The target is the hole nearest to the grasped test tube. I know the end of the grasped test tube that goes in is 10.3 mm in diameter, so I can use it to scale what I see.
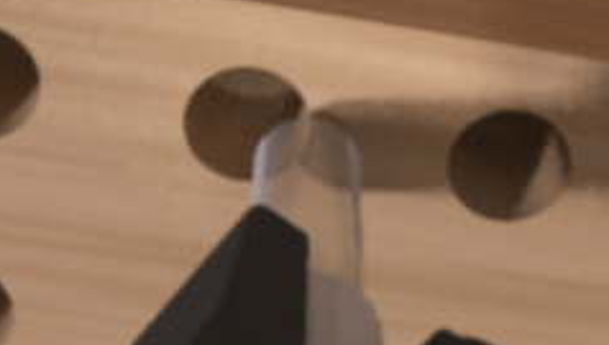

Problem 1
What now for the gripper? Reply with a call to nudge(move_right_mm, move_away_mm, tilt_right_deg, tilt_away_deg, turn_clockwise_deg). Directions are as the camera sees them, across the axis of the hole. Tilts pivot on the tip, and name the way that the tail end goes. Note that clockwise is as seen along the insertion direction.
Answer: nudge(-6.2, -1.7, -1, 0, 0)
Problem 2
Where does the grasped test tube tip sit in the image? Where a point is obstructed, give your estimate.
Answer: (307, 161)
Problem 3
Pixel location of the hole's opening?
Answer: (247, 124)
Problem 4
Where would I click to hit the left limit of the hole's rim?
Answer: (183, 119)
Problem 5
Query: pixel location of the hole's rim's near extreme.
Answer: (251, 66)
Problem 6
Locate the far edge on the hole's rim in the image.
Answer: (243, 181)
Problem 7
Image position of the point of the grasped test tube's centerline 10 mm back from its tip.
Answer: (306, 209)
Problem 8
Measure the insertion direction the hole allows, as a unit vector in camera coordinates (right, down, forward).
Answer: [-0.04, -0.43, 0.90]
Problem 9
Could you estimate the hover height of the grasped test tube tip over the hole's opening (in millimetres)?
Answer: 4 mm
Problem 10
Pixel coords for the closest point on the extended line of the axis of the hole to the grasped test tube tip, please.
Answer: (245, 140)
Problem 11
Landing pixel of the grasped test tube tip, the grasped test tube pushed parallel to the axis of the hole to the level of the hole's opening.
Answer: (308, 145)
